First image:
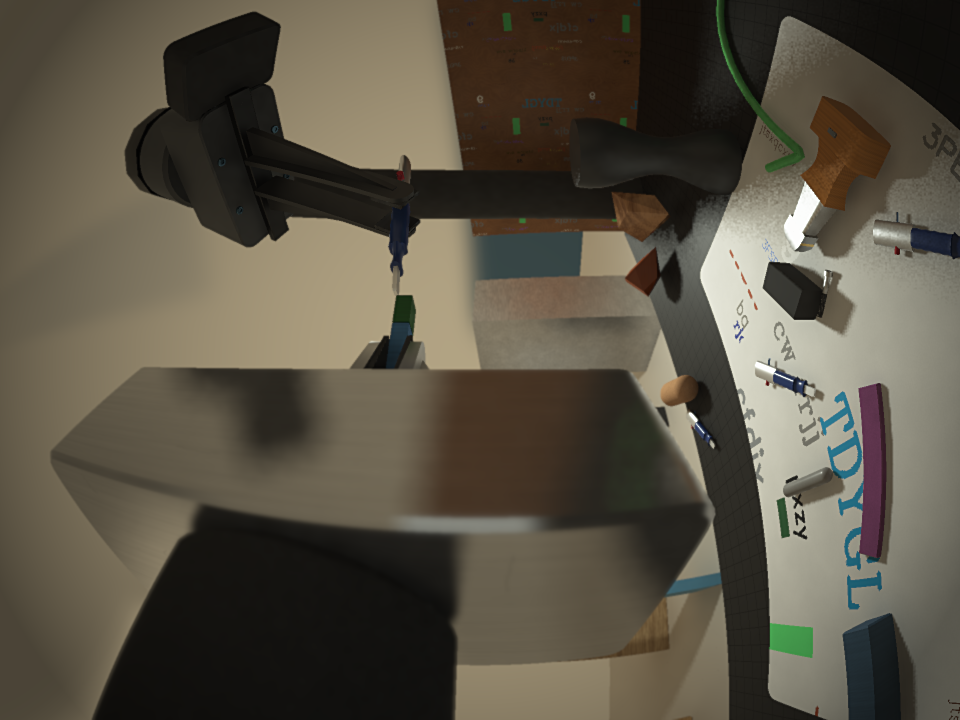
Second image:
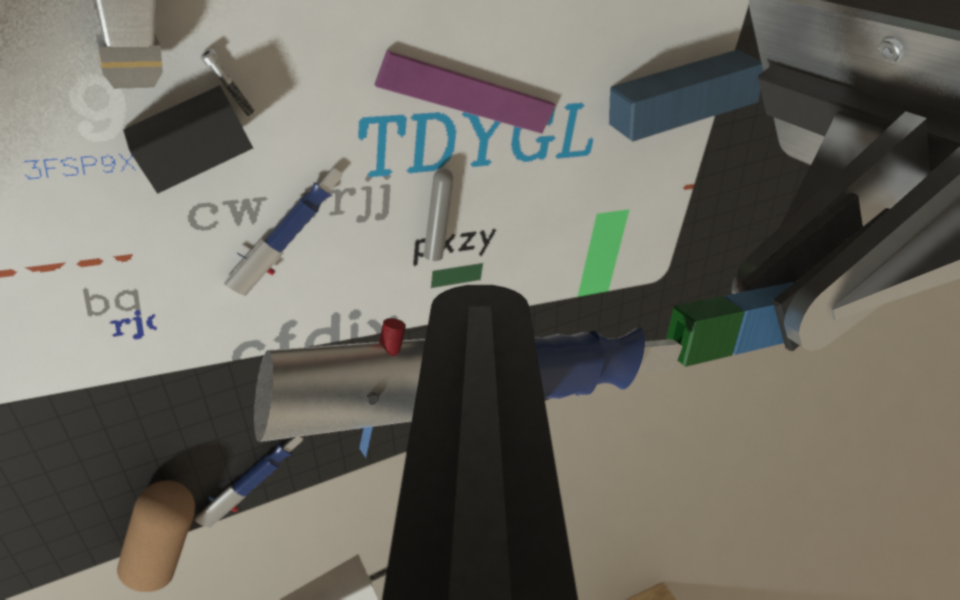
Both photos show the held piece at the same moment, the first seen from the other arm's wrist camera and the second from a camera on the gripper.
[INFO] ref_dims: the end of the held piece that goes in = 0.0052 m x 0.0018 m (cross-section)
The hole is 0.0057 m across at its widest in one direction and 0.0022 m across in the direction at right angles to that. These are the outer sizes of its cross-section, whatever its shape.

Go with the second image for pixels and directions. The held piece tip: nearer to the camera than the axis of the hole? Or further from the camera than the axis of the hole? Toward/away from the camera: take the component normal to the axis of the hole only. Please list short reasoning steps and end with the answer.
The second image: tip at (676, 354), hole at (678, 336)
The first image: tip at (395, 293), hole at (406, 302)
Let g be the gap along the axis, d the offset away from the second image's camera, and s the offset downward in the second image
s ≈ 3.0 mm
In the second image it looks 1.0 mm out along the axis: 0.77 g + 0.64 d - 0.01 s = 1.0
In the first image it looks 2.9 mm out along the axis: 0.8 g - 0.25 d - 0.54 s = 2.9
Solving: g = 4.5 mm, d = -3.8 mm
Final answer: Nearer

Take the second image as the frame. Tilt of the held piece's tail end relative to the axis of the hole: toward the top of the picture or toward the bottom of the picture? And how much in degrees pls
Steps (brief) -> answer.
Tip at (676, 354)
50 mm back along its center line: (429, 379)
If it were straight, that would be at (414, 414)
The difference has a component of 30.3 px toward the top of the picture
At about 6.98 px/mm, that's 30.3 / 6.98 = 4.3 mm
Its tail end leans asin(4.3 / 50) = 5° that way, so its tip points toward the bottom of the picture
Final answer: 5° up

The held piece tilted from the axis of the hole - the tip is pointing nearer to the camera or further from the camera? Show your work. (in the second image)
Tip at (676, 354)
50 mm back along its center line: (429, 379)
If it were straight, that would be at (414, 414)
The difference has a component of 17.4 px nearer to the camera
At about 2.56 px/mm, that's 17.4 / 2.56 = 6.8 mm
Its tail end leans asin(6.8 / 50) = 8° that way, so its tip points further from the camera
Final answer: Further
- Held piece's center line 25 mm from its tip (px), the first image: (398, 241)
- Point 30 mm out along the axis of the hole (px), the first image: (414, 246)
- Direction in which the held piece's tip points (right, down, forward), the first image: [0.05, 0.94, -0.34]
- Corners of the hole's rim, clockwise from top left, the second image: (677, 320), (685, 325), (678, 352), (671, 346)
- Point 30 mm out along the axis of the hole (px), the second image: (538, 366)
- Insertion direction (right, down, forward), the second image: [0.88, -0.15, 0.45]
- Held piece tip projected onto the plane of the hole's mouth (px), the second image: (695, 349)
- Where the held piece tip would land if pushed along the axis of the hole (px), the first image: (394, 302)

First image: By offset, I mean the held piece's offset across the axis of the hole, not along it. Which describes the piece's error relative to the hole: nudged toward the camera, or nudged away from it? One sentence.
It's nudged away from the camera.

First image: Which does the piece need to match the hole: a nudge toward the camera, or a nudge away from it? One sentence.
It needs a nudge toward the camera.

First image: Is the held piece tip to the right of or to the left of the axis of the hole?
Left
